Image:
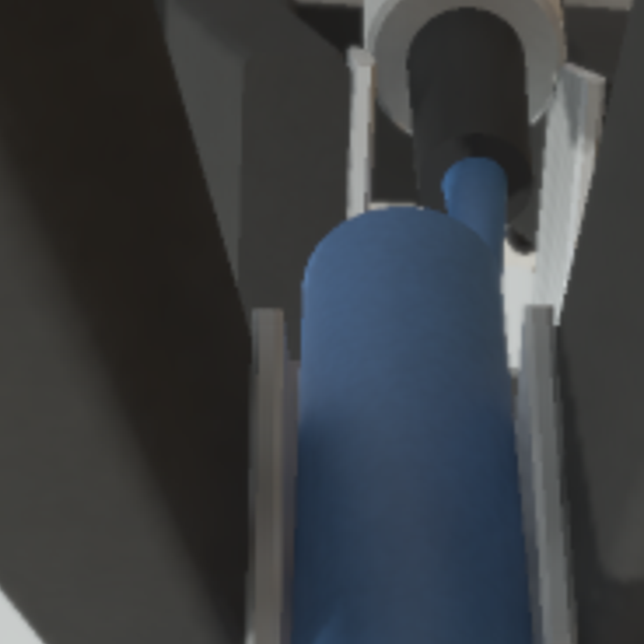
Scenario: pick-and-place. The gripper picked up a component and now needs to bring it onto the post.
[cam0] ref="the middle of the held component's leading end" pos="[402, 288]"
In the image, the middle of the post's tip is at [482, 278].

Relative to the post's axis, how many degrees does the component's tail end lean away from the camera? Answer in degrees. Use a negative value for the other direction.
0

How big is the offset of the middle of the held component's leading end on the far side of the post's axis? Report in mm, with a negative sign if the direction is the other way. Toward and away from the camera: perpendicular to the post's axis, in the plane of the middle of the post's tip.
-0.5
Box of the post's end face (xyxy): [461, 261, 502, 295]
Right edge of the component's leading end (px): [501, 283]
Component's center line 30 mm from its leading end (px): [412, 629]
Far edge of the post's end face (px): [482, 295]
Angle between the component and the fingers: 74 degrees
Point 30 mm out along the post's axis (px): [507, 612]
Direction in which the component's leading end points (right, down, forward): [-0.04, -0.75, 0.66]
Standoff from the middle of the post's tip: 1.4 mm
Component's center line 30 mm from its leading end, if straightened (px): [412, 629]
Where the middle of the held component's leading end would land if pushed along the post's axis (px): [402, 276]
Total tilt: 0 degrees
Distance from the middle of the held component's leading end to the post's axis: 5.2 mm
